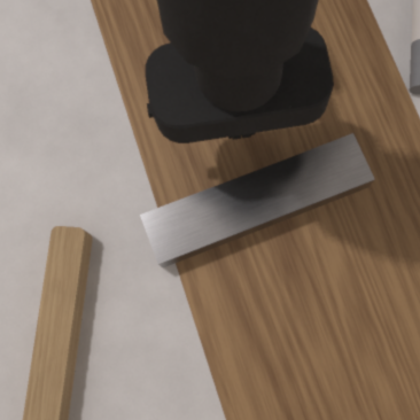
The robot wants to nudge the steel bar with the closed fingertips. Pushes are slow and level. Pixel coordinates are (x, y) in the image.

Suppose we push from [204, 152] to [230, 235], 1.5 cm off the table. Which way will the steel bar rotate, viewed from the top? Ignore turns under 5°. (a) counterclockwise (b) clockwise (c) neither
a

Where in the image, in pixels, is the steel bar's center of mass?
[257, 200]

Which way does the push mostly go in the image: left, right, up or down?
down
